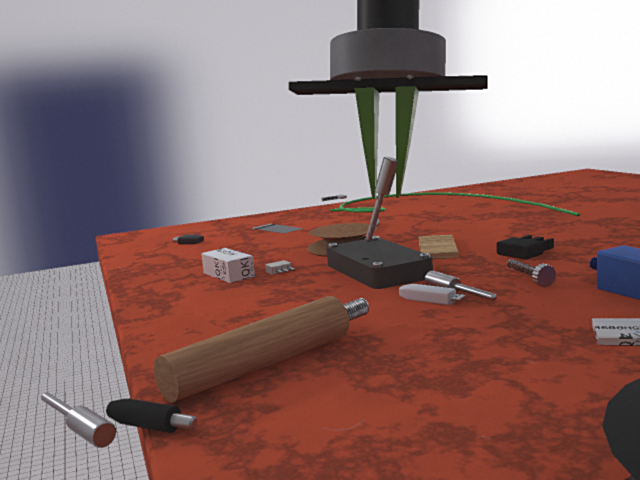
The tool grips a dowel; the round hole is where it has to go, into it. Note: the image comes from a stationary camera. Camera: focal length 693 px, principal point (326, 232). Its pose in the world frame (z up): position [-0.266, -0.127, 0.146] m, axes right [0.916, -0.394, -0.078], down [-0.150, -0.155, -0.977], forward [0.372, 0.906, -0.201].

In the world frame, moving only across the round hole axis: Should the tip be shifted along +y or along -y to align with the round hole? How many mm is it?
5.1 mm +y

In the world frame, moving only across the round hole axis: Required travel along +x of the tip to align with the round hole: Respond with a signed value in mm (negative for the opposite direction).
-0.1

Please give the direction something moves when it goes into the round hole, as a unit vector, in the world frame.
[0.00, 0.00, -1.00]

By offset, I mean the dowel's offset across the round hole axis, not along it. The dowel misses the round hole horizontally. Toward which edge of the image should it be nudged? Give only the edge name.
left

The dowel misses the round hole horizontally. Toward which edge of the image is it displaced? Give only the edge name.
right

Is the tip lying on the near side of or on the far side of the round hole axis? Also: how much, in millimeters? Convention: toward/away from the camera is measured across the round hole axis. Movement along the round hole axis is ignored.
Unclear from this view: somewhere between 8.0 mm to the near side and 5.0 mm to the far side. I'd look again from closer, or from another side.

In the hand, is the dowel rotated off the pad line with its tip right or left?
left

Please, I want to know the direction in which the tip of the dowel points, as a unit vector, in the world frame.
[-0.25, 0.22, -0.94]

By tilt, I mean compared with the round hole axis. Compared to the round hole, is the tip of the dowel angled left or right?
Left.

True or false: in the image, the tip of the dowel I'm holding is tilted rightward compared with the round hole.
False

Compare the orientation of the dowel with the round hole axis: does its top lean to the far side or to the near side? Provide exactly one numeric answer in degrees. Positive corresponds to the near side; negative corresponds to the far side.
5
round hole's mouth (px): (365, 258)
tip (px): (367, 241)
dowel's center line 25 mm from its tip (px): (377, 207)
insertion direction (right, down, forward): [0.08, 0.98, 0.20]
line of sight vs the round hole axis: 76°
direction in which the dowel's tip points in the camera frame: [-0.24, 0.92, 0.29]
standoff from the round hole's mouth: 13.3 mm
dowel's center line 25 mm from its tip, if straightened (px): (365, 205)
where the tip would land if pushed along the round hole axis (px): (369, 260)
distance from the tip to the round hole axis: 5.1 mm
